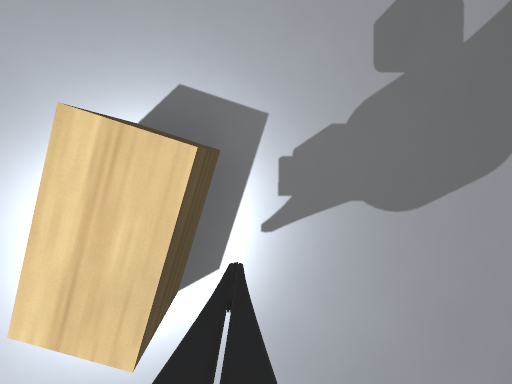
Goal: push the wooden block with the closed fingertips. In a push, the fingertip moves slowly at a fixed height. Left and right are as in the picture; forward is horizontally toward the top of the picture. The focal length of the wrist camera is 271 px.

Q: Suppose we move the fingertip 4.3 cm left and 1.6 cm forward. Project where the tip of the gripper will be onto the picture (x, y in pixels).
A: [155, 237]

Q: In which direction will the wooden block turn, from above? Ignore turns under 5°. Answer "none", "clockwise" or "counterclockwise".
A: none
